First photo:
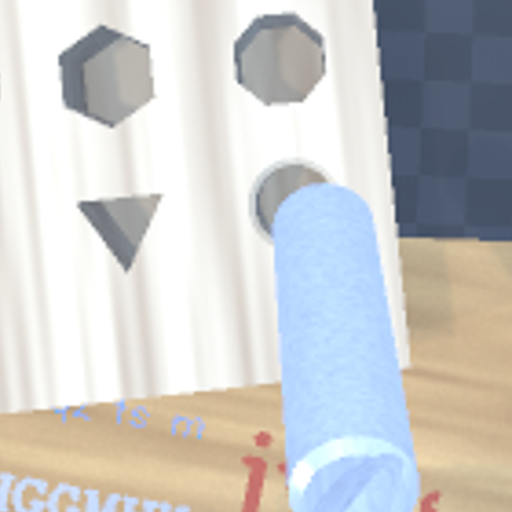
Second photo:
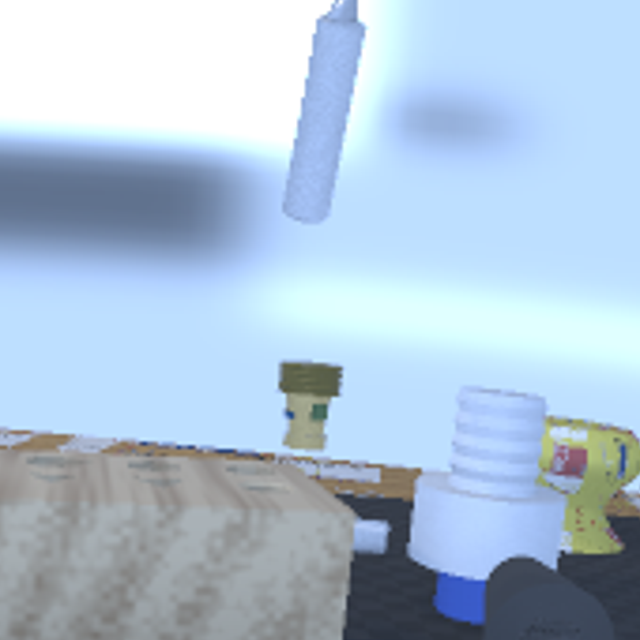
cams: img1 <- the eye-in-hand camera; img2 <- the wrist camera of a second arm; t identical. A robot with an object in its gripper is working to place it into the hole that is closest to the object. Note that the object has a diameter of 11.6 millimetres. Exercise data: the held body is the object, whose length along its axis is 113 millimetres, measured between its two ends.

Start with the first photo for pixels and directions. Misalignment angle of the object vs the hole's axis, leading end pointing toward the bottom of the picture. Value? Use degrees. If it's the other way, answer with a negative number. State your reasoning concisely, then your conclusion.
Leading end at [322, 223]
50 mm back along its center line: [354, 494]
If it were straight, that would be at [328, 249]
The difference has a component of 252.7 px toward the bottom of the picture
At about 11.57 px/mm, that's 252.7 / 11.57 = 21.8 mm
Its tail end leans asin(21.8 / 50) = 26° that way, so its leading end points toward the top of the picture
So: -26
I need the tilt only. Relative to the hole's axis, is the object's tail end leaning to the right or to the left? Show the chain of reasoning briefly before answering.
Leading end at [322, 223]
50 mm back along its center line: [354, 494]
If it were straight, that would be at [328, 249]
The difference has a component of 27.4 px to the right
At about 11.58 px/mm, that's 27.4 / 11.58 = 2.4 mm
Its tail end leans asin(2.4 / 50) = 3° that way, so its leading end points to the left
So: right
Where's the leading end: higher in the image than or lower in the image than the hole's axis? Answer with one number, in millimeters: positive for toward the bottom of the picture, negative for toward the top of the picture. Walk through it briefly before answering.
Leading end at [322, 223], hole at [295, 204]
Gap along the axis ≈ 68.7 mm
Pushed straight in, it lands at [318, 204]
Its miss has a component of 0.0 px toward the top of the picture
Scale that way ≈ 6.39 px/mm
Offset = 0.0 / 6.39 = 0.0 mm
So: 0.0
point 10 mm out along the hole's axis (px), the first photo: [294, 206]
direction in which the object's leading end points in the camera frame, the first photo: [-0.11, -0.43, 0.89]
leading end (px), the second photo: [304, 216]
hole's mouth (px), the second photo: [267, 486]
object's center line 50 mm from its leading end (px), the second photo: [341, 20]
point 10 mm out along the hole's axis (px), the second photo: [270, 447]
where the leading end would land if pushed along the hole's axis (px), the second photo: [281, 487]
